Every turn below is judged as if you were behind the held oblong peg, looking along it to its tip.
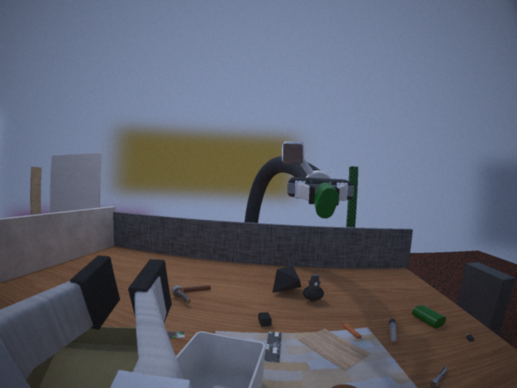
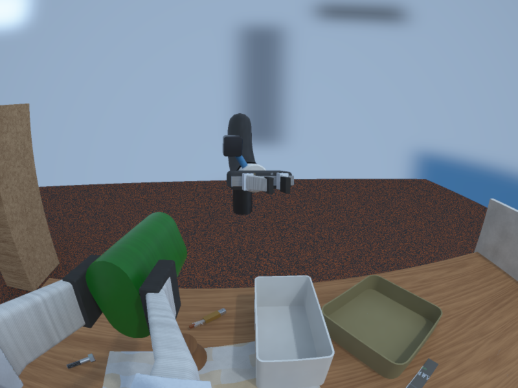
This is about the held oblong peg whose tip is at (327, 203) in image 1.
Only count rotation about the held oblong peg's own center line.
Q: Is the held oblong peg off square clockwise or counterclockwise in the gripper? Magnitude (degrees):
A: counterclockwise, 18°
